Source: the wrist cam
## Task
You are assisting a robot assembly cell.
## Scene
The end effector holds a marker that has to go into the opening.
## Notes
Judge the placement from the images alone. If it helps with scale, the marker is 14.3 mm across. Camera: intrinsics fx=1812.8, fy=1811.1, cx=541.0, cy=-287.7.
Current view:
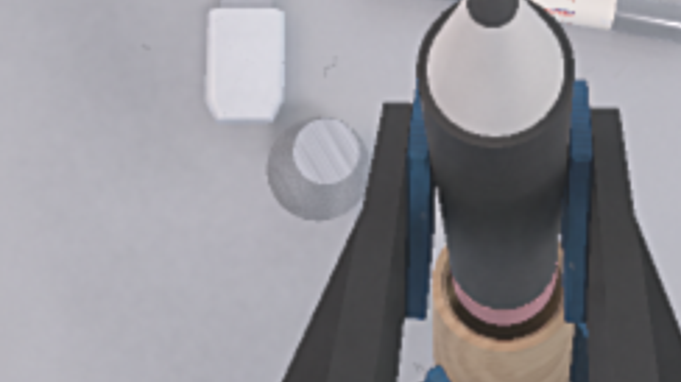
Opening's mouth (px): (504, 281)
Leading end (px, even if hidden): (504, 271)
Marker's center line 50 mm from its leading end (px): (500, 188)
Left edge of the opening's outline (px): (446, 279)
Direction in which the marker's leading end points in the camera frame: [-0.01, 0.46, 0.89]
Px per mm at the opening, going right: 7.2
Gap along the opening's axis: 2 mm
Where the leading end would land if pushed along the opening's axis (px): (504, 278)
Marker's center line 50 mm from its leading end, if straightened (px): (512, 64)
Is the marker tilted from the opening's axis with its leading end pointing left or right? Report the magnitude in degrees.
Right, 1°
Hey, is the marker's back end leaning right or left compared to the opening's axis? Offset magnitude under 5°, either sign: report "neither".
neither
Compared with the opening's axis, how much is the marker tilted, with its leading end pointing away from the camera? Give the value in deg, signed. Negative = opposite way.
17
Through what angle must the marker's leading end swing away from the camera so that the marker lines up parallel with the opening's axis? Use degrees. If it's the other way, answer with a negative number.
-17
